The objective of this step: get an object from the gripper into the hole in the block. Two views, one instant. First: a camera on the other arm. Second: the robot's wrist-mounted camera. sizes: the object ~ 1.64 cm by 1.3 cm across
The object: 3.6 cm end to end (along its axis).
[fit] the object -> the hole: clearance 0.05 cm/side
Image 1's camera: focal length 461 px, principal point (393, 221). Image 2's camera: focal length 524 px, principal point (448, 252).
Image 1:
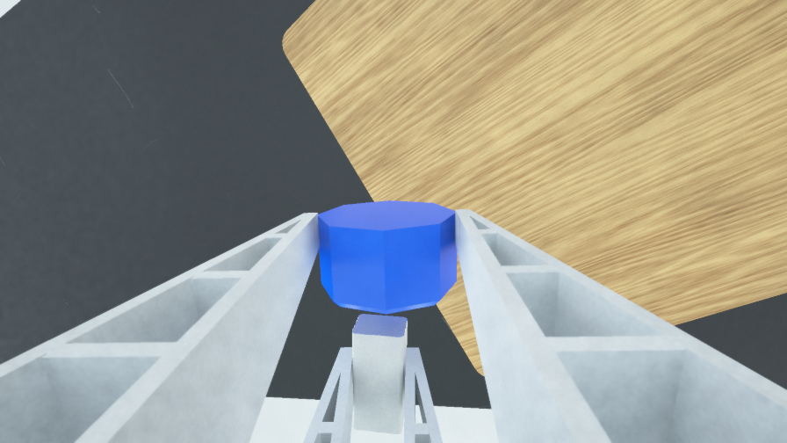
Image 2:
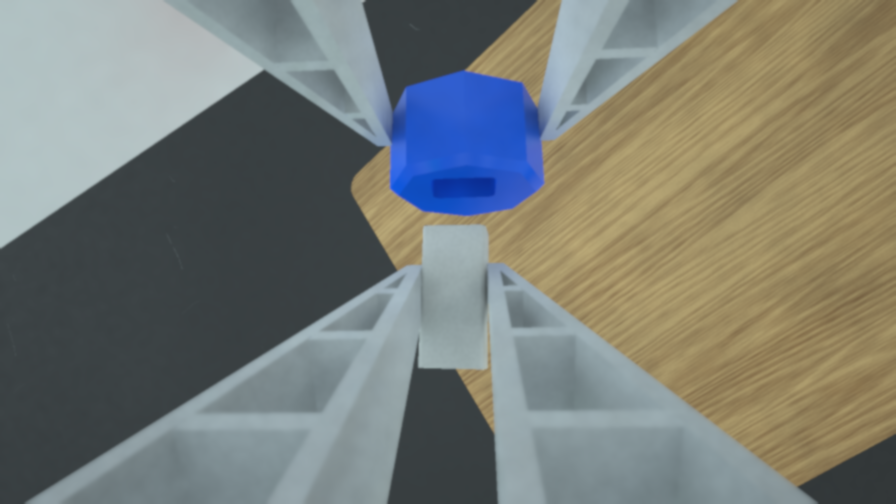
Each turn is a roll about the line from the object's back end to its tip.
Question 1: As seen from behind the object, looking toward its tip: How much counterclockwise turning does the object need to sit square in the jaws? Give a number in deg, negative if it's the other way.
-5
